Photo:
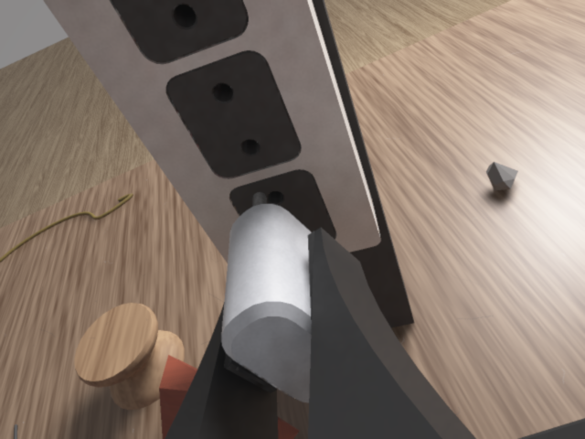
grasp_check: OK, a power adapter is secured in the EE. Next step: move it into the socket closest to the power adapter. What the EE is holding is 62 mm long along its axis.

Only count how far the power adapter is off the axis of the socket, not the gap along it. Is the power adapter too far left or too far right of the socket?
left
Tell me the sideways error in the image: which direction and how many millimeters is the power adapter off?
Left, 1.9 mm
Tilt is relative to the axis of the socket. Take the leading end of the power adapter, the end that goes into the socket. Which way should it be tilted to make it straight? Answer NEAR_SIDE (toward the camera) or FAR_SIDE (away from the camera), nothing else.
NEAR_SIDE
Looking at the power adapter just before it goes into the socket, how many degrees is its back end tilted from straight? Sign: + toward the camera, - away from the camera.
+13.2°
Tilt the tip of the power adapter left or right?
Right
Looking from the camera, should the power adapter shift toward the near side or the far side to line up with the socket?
Far side
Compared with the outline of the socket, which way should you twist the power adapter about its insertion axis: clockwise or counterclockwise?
Twist it clockwise.
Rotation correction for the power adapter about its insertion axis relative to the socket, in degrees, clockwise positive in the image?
+22.5
